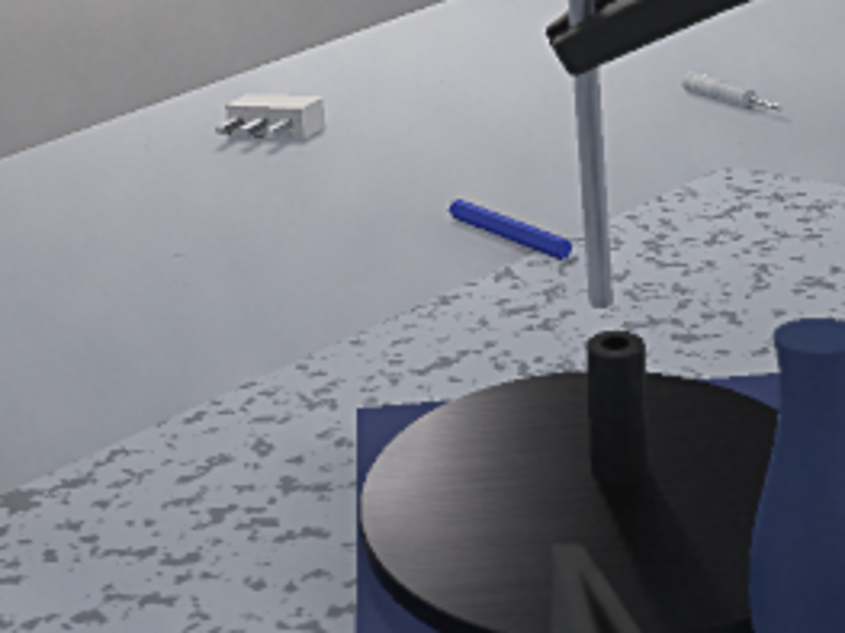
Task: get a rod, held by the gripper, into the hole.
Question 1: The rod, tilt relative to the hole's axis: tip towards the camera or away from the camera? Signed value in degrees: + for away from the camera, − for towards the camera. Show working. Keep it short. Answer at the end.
If it were straight, the rod would be seen about 63° from end-on
It's seen about 62° from end-on
Its tail end leans 63 - 62 = 1° towards the camera, so its tip points away from the camera
Answer: 1
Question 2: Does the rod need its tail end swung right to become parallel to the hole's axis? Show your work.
Tip at (601, 302)
50 mm back along its center line: (586, 73)
If it were straight, that would be at (593, 71)
The difference has a component of 7.8 px left
At about 5.22 px/mm, that's 7.8 / 5.22 = 1.5 mm
Its tail end leans asin(1.5 / 50) = 2° that way, so its tip points right
Answer: yes
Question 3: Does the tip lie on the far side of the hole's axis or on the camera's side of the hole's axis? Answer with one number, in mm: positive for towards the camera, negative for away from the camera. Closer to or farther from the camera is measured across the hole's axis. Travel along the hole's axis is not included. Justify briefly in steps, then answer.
Tip at (601, 302), hole at (615, 343)
Gap along the axis ≈ 10.1 mm
Pushed straight in, it lands at (602, 346)
Its miss has a component of 2.8 px towards the camera
Scale that way ≈ 2.29 px/mm
Offset = 2.8 / 2.29 = 1.2 mm
Answer: 1.2
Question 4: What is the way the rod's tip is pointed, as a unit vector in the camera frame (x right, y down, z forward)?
[0.10, 0.91, 0.41]
